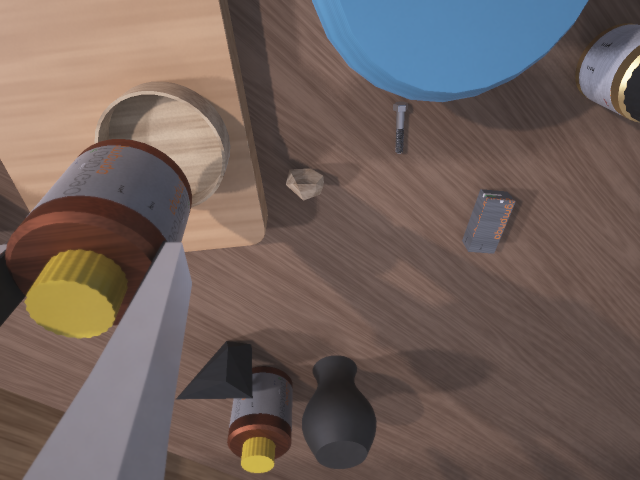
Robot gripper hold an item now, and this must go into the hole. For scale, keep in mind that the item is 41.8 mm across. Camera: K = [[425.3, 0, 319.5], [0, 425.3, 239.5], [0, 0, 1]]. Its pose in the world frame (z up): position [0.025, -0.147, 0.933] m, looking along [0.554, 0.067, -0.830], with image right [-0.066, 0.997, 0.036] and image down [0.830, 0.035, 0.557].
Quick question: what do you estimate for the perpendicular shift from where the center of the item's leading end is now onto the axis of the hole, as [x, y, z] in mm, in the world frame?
[-1.7, 2.2, 0.0]

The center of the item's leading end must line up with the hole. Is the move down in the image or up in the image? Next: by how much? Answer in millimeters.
up, 1 mm

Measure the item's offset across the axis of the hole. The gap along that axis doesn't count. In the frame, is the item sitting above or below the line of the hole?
Below

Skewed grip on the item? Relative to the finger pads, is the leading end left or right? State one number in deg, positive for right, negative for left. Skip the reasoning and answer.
-5

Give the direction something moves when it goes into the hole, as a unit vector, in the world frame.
[0.00, 0.00, -1.00]

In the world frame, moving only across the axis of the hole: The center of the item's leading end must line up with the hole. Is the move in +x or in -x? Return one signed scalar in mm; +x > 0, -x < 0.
-2

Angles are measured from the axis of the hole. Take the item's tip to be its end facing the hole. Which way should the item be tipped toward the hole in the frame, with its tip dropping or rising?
dropping

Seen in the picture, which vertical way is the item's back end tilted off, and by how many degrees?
Down, 3°

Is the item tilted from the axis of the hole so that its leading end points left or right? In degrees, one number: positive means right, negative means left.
-3

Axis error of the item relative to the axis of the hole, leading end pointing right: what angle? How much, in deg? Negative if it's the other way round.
-3

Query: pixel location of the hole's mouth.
[161, 155]

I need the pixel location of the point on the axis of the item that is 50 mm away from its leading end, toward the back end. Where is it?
[86, 281]

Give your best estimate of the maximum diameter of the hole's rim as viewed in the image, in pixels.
130 px

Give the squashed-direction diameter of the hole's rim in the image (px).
106 px

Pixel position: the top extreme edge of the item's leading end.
[120, 142]

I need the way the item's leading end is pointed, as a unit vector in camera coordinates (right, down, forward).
[-0.09, -0.59, 0.80]

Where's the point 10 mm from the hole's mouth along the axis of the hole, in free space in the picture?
[154, 165]

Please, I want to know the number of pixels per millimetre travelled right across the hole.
2.4

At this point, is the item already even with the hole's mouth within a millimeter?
no

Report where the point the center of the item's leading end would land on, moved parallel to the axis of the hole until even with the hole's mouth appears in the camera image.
[156, 159]

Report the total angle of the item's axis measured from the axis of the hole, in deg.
4 deg
